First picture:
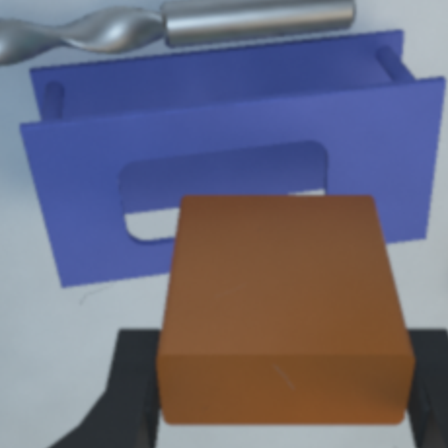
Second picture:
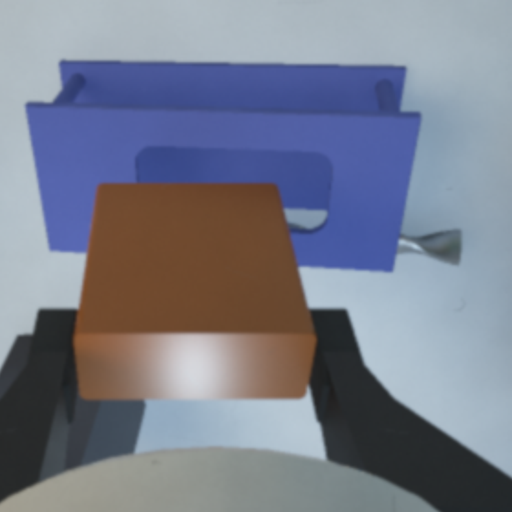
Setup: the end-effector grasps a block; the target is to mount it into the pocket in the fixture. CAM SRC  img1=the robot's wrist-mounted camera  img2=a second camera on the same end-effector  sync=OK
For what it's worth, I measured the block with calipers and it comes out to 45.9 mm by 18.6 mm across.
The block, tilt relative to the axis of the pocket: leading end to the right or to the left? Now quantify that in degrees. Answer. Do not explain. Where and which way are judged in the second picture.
9° left
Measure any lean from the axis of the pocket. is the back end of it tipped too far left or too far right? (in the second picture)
right
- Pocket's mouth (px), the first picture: x=226, y=194
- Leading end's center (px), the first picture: x=276, y=227
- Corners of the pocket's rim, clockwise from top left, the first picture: x=114, y=163, x=328, y=137, x=326, y=222, x=130, y=248
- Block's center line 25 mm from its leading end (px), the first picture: x=279, y=292
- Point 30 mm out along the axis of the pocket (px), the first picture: x=244, y=265
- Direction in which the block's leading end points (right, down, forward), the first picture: [0.00, -0.60, 0.80]
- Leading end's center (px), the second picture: x=186, y=214
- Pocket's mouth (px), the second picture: x=231, y=190
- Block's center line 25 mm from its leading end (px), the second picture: x=189, y=274
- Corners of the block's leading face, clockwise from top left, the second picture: x=95, y=182, x=279, y=182, x=272, y=243, x=99, y=243
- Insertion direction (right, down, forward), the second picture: [0.16, -0.58, 0.80]
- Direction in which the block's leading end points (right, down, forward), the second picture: [0.00, -0.60, 0.80]
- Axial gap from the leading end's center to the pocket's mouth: 15.2 mm
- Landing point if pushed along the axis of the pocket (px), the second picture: x=194, y=184
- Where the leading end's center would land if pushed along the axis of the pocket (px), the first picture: x=265, y=194
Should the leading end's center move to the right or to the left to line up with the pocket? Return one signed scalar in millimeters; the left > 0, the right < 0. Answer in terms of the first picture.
9.7
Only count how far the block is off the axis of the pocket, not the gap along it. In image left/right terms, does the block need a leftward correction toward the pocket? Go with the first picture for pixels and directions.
Yes
